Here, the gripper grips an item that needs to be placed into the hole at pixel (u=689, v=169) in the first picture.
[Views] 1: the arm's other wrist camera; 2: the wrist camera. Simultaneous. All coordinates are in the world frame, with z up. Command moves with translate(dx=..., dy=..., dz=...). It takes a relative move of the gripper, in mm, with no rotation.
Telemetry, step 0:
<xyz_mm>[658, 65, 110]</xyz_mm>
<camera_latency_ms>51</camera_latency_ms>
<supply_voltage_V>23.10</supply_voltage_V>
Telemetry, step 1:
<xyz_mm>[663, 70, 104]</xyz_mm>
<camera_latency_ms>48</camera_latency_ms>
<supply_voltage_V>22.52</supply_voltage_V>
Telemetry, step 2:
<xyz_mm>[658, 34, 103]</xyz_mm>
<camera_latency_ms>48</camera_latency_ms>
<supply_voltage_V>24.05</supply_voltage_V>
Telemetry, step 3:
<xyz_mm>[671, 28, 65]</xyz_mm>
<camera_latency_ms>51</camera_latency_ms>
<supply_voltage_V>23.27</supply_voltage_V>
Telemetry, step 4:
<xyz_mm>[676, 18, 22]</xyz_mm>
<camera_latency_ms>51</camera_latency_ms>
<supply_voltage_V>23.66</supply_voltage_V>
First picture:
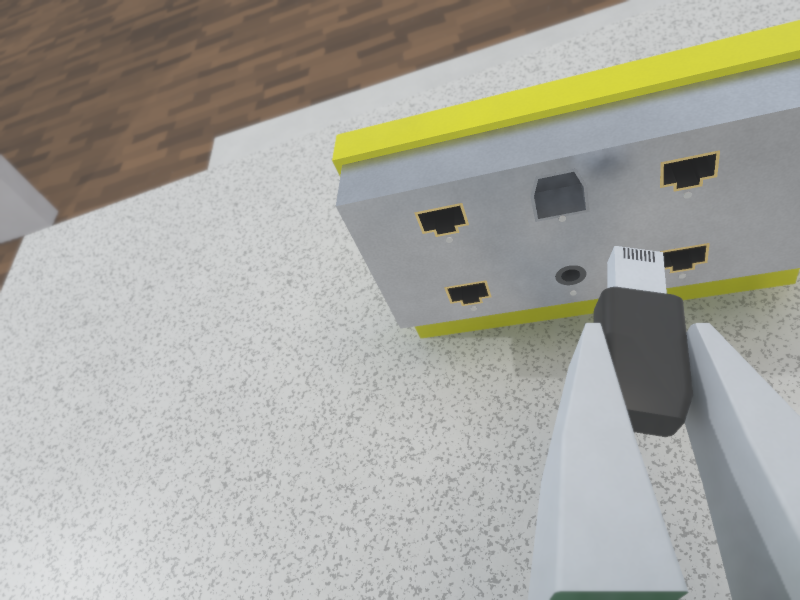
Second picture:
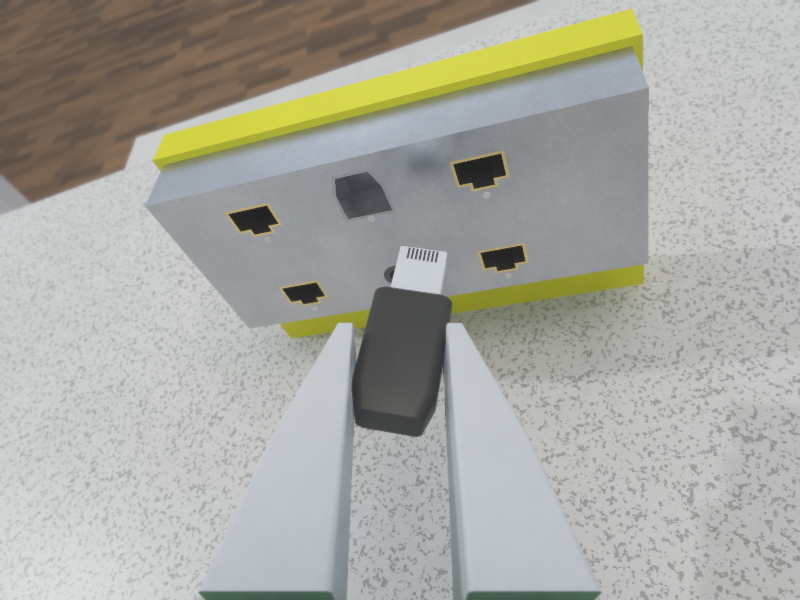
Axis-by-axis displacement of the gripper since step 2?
[18, -16, -81]
